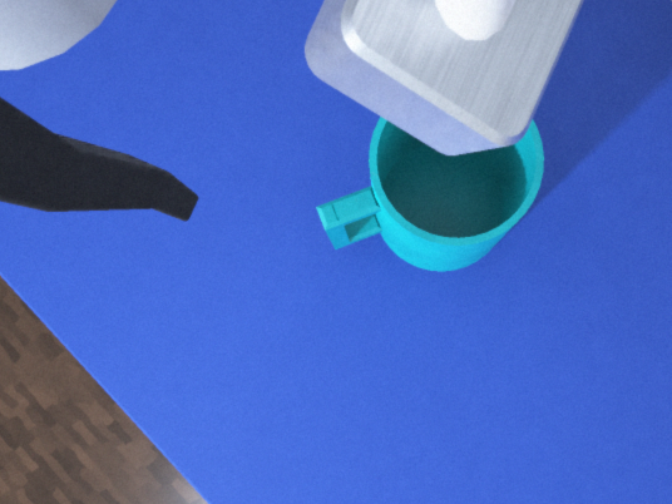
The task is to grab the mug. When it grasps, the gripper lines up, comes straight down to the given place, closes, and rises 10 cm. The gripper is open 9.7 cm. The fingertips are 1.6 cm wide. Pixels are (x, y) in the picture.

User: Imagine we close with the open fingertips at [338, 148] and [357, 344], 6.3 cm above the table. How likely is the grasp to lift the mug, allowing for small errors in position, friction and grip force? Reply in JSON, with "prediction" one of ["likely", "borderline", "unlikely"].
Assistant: {"prediction": "likely"}
